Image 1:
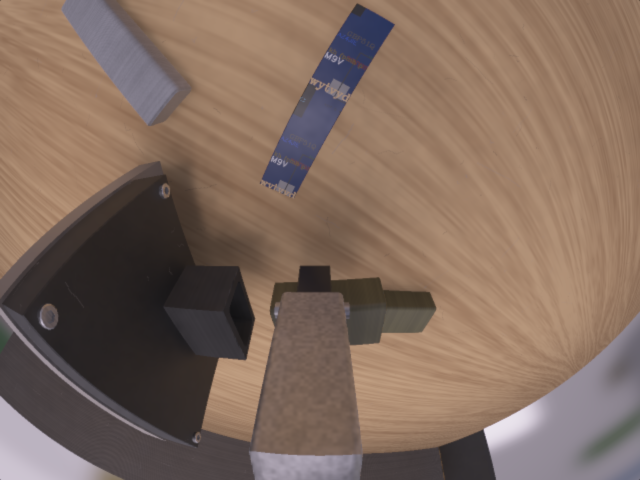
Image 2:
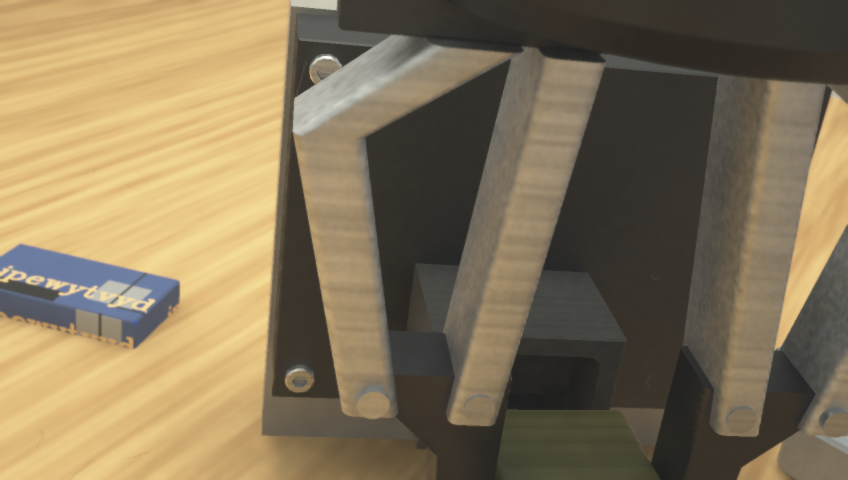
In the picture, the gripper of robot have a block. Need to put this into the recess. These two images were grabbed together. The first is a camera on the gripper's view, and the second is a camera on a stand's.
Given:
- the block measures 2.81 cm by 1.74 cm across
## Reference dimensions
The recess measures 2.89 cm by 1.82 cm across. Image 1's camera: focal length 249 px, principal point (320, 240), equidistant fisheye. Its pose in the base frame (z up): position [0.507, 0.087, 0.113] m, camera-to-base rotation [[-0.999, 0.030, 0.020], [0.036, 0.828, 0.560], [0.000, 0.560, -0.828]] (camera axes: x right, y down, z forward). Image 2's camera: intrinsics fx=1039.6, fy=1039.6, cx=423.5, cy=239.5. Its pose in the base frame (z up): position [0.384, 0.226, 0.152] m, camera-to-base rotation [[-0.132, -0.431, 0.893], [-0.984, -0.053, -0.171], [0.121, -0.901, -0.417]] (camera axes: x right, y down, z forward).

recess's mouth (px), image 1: (242, 315)
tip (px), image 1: (278, 316)
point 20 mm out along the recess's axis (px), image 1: (285, 316)
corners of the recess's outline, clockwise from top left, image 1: (239, 278), (252, 319), (246, 349), (228, 310)
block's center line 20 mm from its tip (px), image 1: (323, 315)
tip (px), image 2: (540, 450)
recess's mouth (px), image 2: (520, 396)
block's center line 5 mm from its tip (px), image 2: (548, 468)
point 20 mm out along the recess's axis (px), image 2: (544, 461)
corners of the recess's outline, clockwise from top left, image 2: (451, 351), (602, 358), (584, 437), (439, 433)
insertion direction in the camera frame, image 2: [-0.12, -0.43, 0.89]
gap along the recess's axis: 16.9 mm
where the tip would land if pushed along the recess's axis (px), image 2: (521, 396)
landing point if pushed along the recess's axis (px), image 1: (242, 315)
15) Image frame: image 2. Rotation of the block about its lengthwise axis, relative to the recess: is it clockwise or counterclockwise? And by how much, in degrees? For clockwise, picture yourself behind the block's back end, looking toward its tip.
0°
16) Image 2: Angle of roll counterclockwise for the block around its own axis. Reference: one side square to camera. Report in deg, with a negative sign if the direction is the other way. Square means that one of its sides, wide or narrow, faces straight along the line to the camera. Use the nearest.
-28
